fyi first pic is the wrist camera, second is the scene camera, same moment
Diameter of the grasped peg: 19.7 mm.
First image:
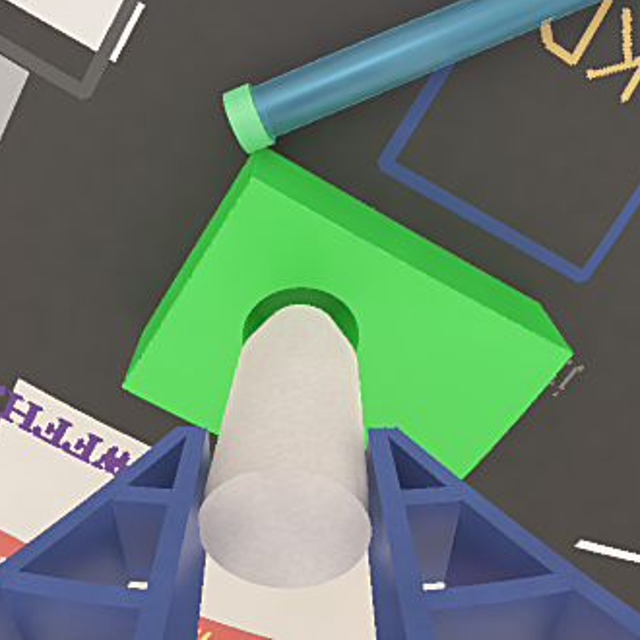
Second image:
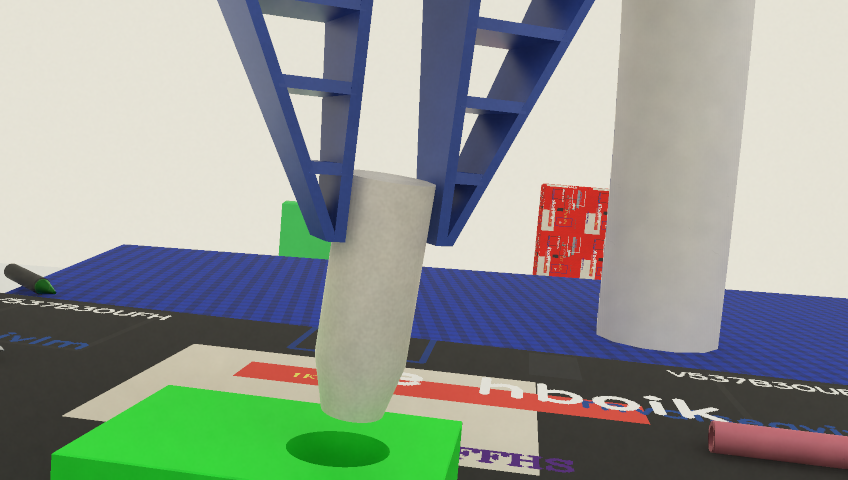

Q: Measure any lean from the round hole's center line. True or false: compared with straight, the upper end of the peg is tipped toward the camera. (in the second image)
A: True
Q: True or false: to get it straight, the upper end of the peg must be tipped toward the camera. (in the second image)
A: False
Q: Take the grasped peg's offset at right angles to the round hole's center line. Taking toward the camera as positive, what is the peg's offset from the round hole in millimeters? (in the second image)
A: 6.3 mm
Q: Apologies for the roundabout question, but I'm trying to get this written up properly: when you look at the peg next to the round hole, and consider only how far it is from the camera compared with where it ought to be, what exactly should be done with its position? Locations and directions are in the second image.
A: Move it farther from the camera
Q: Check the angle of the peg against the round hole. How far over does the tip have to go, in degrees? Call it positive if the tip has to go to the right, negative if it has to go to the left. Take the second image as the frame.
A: +4°
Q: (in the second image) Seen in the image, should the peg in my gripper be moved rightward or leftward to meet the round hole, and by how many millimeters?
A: Leftward, 2.4 mm
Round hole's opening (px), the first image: (300, 338)
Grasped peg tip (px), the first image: (300, 338)
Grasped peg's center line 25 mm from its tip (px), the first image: (294, 413)
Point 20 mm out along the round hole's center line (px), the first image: (301, 397)
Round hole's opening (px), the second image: (338, 448)
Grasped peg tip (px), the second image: (352, 410)
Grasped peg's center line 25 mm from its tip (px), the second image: (369, 299)
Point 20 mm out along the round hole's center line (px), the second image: (344, 361)
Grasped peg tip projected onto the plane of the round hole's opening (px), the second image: (348, 458)
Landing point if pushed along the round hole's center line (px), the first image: (300, 309)
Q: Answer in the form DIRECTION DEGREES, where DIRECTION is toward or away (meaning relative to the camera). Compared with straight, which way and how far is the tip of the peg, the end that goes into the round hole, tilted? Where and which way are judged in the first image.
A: away 5
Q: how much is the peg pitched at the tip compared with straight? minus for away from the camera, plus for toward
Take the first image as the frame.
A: -5°
